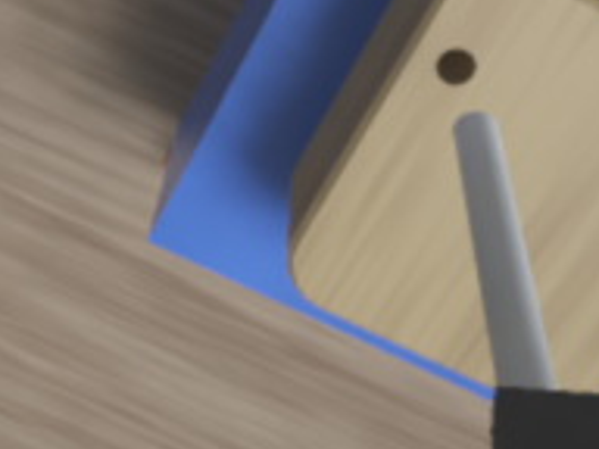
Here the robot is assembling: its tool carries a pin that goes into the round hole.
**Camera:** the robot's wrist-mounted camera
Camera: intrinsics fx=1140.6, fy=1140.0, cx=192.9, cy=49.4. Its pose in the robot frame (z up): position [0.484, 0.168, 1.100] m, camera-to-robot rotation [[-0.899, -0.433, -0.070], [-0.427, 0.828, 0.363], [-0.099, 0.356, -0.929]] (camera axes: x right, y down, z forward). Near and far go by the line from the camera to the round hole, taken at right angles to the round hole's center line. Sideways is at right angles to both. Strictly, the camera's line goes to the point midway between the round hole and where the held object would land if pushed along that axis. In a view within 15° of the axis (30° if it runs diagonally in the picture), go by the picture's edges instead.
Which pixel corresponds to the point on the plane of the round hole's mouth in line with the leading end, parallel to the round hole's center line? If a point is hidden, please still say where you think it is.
[455, 66]
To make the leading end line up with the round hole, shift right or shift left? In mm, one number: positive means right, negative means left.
0.0
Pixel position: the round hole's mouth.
[456, 66]
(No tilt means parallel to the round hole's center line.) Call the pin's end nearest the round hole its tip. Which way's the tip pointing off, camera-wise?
Toward the camera.
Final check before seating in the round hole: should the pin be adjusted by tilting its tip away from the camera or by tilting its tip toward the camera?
It should be adjusted by tilting its tip 12° away from the camera.
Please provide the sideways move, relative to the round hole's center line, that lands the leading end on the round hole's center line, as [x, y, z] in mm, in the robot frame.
[0.0, 0.0, 0.0]
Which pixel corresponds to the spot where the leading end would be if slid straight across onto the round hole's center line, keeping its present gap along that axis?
[475, 129]
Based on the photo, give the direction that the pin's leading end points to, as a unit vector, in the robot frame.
[0.10, -0.19, -0.98]
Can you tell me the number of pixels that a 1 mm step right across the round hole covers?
6.0
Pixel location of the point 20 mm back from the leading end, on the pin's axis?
[492, 219]
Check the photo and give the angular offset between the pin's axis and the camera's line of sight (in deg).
38
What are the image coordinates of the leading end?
[474, 128]
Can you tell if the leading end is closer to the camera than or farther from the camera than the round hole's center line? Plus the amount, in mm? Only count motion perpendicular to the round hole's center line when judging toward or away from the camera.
0.0 mm
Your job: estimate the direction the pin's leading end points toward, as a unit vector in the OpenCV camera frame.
[0.08, -0.55, 0.83]
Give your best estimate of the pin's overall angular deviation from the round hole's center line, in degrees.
13
